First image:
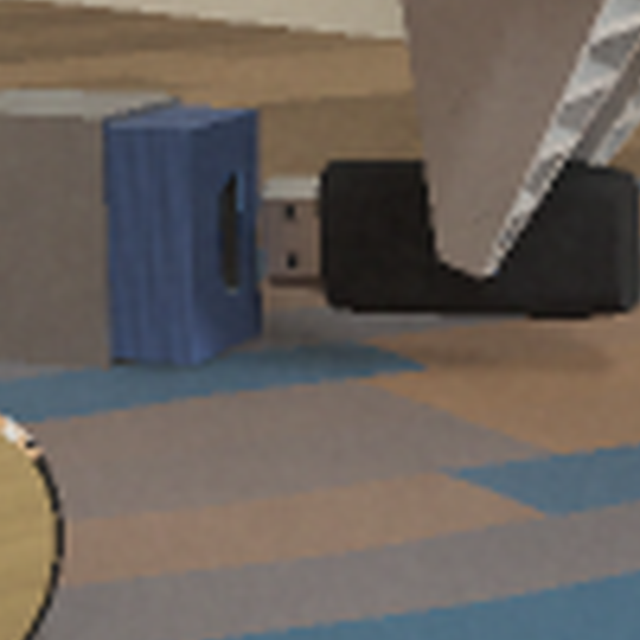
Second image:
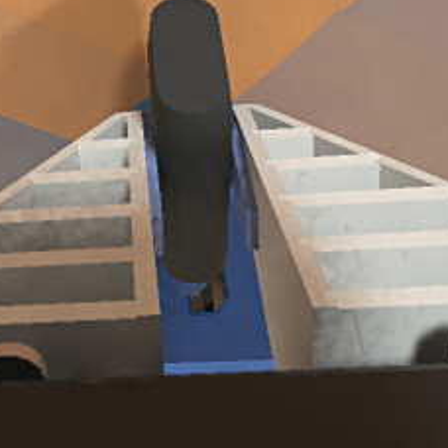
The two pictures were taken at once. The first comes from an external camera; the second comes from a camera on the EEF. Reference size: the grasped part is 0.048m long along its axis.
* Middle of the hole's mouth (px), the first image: [229, 234]
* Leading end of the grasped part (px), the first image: [269, 233]
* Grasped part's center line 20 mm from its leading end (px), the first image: [414, 236]
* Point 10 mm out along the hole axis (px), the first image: [302, 238]
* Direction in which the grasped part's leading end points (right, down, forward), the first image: [-0.87, -0.03, 0.49]
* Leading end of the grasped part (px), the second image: [190, 251]
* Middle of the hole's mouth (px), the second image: [205, 266]
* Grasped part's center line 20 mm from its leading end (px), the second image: [189, 181]
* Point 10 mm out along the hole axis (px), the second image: [203, 231]
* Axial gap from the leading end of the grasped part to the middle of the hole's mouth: 4.5 mm
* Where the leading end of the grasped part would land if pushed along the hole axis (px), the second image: [191, 267]
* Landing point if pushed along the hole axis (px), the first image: [236, 231]
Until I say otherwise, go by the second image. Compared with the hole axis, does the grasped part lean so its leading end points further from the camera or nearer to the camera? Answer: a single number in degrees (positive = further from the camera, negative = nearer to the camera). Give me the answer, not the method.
2
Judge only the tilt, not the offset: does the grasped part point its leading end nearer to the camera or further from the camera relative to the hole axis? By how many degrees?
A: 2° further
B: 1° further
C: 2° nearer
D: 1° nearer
A
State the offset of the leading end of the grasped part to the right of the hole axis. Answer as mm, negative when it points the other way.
-2.2
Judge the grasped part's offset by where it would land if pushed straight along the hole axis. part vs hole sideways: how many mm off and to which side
2.2 mm, left
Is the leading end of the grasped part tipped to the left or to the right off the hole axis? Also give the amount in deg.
2° left
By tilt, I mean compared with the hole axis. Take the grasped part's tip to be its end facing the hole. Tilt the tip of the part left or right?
Right
